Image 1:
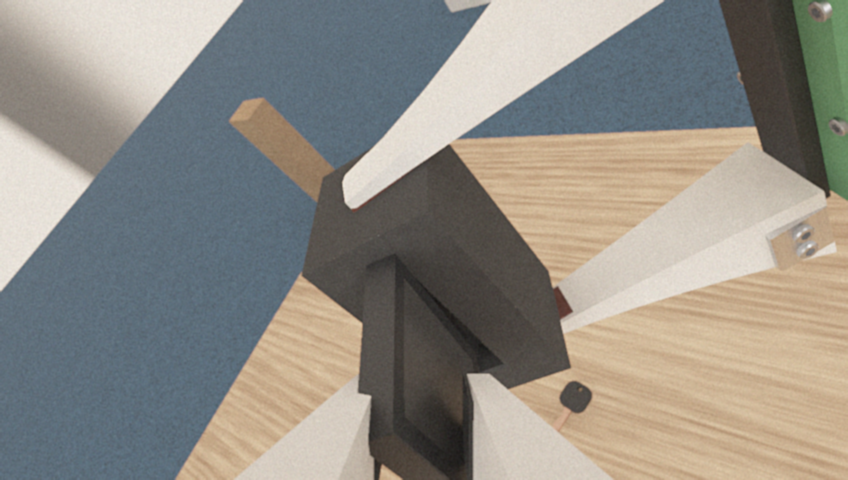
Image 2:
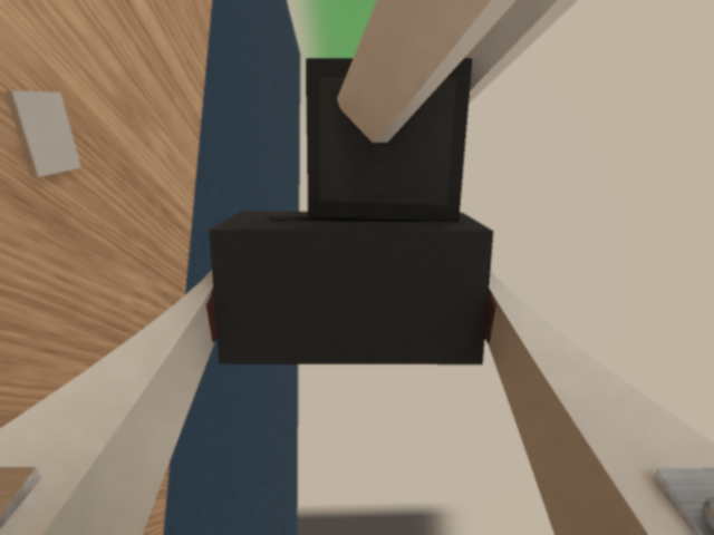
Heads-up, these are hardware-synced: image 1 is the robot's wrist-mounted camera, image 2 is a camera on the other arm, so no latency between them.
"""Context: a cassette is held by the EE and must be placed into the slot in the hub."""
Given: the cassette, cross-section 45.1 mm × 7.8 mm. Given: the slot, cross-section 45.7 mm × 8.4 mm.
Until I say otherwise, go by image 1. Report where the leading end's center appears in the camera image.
[426, 312]
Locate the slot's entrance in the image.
[450, 333]
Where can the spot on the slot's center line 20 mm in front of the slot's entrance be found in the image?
[454, 400]
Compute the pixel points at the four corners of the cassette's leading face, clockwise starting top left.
[366, 264], [395, 252], [476, 352], [451, 360]
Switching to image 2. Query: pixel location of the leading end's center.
[382, 217]
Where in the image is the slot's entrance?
[343, 218]
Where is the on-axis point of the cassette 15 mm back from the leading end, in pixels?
[384, 167]
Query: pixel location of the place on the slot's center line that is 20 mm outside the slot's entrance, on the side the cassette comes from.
[343, 151]
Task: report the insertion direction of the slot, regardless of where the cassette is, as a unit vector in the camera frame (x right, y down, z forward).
[0.00, 0.97, 0.25]
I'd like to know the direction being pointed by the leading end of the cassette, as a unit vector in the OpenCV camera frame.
[-0.02, 0.96, 0.29]
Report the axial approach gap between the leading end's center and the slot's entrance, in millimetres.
0.6
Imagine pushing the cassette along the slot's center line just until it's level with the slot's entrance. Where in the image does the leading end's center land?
[382, 219]
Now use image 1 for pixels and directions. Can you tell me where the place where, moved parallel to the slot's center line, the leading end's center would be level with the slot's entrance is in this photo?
[426, 310]
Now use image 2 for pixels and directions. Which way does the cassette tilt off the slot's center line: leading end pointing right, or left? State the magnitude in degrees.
1° left
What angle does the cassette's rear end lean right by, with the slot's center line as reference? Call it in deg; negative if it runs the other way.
1
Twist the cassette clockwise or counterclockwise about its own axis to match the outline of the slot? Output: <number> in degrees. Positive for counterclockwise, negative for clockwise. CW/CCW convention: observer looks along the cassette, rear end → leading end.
6
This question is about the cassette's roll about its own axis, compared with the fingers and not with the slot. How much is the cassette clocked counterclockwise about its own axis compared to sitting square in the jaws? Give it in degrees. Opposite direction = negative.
28
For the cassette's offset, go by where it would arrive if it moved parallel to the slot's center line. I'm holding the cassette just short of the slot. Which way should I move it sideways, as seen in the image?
Left.
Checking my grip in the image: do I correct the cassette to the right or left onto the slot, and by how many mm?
Left, 12.0 mm
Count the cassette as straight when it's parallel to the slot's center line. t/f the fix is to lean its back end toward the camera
false
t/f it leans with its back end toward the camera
true
